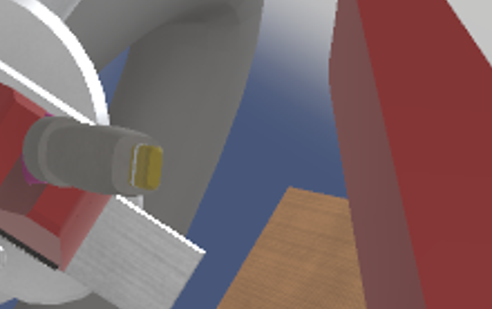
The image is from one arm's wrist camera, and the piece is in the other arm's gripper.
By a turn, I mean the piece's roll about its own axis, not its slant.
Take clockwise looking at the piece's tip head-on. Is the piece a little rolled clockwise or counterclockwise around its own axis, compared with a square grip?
Counterclockwise

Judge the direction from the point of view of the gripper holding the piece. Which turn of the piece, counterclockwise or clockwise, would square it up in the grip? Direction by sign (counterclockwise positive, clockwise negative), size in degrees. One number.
27

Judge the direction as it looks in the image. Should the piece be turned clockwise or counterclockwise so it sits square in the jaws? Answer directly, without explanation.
Clockwise
